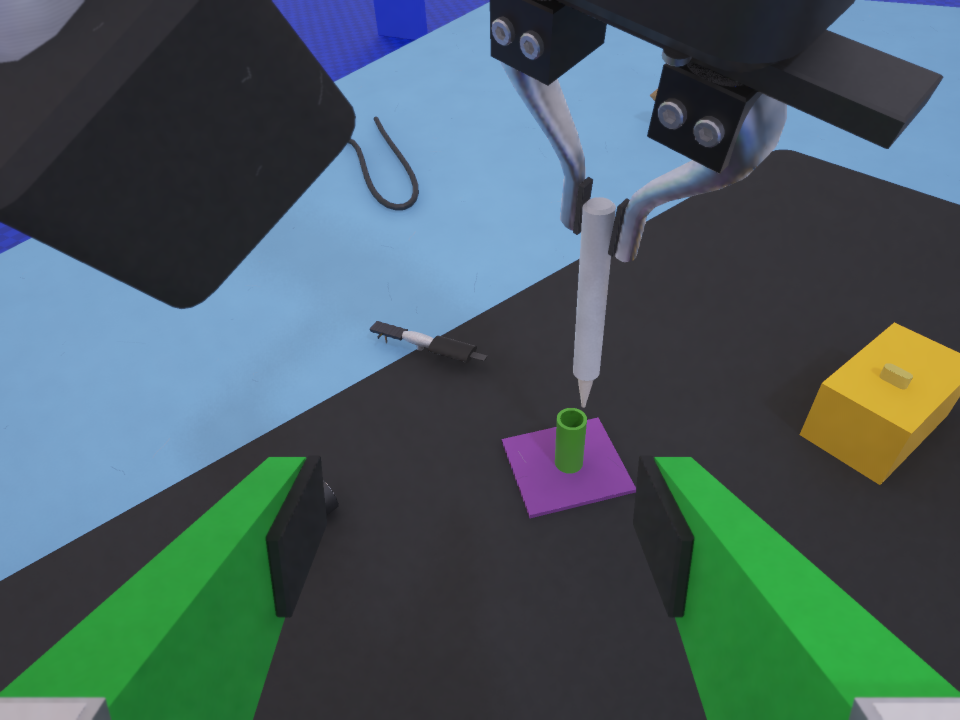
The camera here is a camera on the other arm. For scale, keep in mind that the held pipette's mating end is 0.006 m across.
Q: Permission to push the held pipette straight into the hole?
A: Not yet. Shift the held pipette 4 mm to the left. Then slide it straight in.
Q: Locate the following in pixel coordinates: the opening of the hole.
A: [571, 418]
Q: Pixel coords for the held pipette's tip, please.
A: [583, 406]
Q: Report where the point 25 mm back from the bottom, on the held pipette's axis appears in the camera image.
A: [587, 353]
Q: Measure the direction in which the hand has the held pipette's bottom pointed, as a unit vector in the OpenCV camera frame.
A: [0.05, 0.73, 0.68]
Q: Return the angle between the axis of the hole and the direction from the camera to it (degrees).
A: 42.6
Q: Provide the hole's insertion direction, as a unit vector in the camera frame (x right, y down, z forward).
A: [0.05, 0.74, 0.67]
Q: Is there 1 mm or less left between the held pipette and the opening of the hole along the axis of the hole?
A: No
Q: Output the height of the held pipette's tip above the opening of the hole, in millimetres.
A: 7
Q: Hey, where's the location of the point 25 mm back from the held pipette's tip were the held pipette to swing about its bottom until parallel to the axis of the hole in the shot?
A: [588, 353]
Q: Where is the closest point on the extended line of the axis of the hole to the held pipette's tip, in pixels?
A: [572, 404]
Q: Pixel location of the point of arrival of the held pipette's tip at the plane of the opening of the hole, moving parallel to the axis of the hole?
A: [582, 420]
